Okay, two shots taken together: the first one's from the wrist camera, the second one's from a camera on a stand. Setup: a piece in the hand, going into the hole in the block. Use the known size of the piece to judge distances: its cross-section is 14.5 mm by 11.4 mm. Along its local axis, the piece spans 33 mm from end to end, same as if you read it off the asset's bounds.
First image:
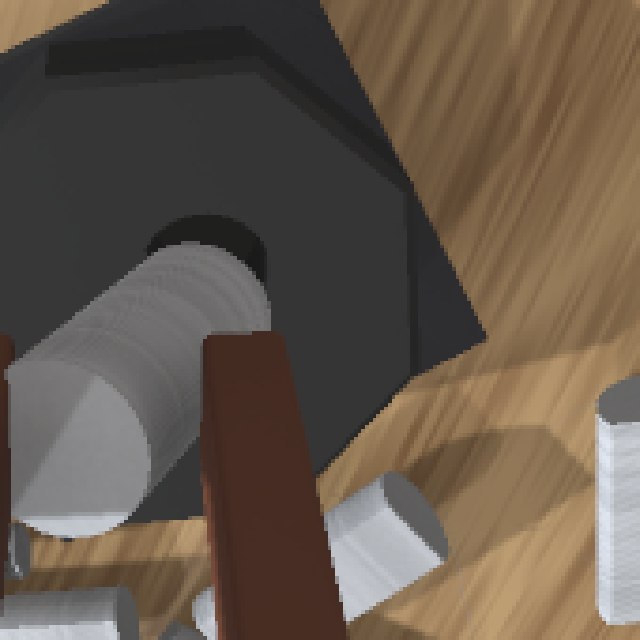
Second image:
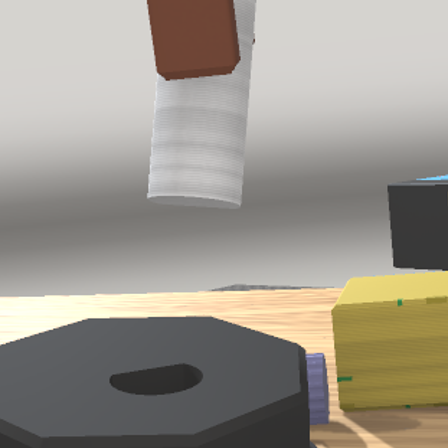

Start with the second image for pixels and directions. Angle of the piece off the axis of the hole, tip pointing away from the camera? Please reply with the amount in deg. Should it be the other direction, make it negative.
-21
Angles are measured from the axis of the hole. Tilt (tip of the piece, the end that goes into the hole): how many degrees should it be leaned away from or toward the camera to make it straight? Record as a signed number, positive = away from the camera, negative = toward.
21°
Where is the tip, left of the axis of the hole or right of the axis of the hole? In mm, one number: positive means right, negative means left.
7
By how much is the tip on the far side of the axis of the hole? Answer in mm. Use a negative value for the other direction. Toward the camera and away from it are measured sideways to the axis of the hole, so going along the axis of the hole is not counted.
2
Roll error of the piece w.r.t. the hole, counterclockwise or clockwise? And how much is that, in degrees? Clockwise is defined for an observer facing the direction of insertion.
Clockwise, 28°
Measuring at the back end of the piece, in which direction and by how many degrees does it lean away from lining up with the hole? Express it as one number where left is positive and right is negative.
-7°
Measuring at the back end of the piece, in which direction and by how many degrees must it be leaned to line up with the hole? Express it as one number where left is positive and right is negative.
+7°
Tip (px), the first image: [196, 317]
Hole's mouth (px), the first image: [204, 276]
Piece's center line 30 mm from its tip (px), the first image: [71, 437]
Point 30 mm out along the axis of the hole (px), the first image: [226, 390]
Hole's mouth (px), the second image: [156, 377]
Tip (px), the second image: [194, 202]
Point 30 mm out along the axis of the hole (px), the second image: [147, 195]
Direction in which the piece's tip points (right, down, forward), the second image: [-0.07, 1.00, -0.05]
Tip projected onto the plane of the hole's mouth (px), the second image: [200, 372]
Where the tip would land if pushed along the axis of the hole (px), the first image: [180, 219]
